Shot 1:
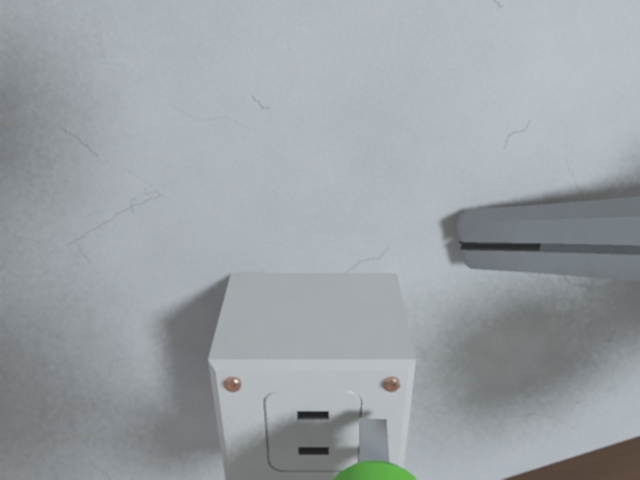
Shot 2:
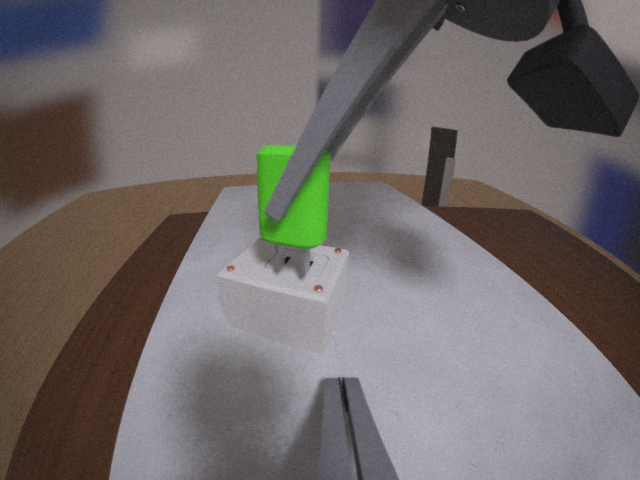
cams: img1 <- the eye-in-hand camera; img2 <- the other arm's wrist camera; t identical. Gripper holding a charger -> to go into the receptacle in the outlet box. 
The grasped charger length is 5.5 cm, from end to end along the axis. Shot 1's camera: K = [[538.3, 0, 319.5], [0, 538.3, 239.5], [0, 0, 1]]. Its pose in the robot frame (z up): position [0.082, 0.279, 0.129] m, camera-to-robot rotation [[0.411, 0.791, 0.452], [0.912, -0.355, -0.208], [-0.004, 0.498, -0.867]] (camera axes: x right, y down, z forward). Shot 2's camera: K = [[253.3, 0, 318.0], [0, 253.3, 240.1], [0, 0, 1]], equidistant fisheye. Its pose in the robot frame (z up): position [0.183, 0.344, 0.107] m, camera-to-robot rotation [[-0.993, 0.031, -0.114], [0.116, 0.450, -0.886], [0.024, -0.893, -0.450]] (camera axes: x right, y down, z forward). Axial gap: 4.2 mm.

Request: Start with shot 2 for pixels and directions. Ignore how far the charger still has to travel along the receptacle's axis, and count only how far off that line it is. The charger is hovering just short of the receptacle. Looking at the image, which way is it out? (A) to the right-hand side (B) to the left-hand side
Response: B

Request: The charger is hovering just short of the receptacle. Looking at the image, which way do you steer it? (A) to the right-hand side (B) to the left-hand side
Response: A

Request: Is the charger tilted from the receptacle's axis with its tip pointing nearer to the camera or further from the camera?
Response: Nearer

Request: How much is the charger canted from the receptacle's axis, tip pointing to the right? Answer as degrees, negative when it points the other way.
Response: -1

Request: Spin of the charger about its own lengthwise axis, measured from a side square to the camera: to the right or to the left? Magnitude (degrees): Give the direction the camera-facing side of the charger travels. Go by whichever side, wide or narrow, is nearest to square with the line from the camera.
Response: Left, 23°

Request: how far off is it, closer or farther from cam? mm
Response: closer, 14.1 mm

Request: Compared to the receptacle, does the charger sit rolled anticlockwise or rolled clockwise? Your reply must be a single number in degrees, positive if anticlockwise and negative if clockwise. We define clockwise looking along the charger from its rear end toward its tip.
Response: 0
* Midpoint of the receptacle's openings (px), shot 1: x=313, y=433
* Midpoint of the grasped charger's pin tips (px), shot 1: x=371, y=438
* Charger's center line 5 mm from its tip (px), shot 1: x=372, y=456
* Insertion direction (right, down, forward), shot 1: [0.00, -0.50, 0.87]
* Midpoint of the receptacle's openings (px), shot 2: x=297, y=262
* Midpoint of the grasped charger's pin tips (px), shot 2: x=292, y=270
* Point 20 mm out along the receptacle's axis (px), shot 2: x=296, y=226
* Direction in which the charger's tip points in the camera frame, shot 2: [-0.03, 0.91, 0.41]
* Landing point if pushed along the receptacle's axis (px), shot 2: x=293, y=278
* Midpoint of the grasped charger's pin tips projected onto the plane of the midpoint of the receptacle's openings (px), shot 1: x=370, y=424
